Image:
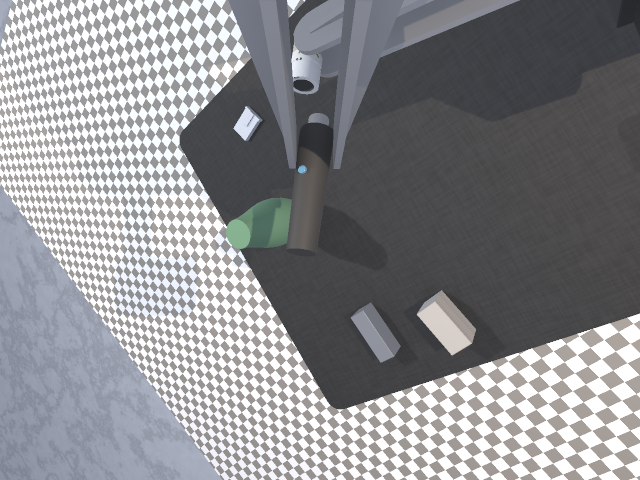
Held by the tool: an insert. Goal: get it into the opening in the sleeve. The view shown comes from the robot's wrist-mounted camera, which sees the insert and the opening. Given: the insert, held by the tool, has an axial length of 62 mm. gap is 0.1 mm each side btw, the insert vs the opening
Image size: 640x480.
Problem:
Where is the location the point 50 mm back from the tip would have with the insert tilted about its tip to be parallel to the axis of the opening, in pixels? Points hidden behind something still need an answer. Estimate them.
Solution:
[304, 226]
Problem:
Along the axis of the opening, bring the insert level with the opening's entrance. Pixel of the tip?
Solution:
[322, 96]
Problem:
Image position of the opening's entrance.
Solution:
[303, 85]
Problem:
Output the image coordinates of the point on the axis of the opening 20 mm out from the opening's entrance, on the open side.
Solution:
[297, 128]
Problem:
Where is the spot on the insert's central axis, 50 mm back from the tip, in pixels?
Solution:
[304, 224]
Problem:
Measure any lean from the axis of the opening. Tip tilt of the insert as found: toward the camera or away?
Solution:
As found, the tip is tilted 5° away from the camera.
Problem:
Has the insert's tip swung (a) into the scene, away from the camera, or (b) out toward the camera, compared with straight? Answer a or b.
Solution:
a
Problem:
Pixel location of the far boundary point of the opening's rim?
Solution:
[302, 91]
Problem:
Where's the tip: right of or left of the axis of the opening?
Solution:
Right
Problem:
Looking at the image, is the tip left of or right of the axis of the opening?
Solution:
Right
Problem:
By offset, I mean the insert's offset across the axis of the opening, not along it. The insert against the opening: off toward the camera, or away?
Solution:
away
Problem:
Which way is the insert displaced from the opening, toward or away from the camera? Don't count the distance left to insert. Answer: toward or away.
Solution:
away
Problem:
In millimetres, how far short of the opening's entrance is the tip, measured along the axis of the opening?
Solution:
11 mm
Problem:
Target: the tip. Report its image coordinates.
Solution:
[319, 118]
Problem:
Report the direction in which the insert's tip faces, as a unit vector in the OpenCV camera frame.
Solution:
[0.12, -0.96, 0.25]
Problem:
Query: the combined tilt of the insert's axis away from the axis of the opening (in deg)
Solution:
5 degrees
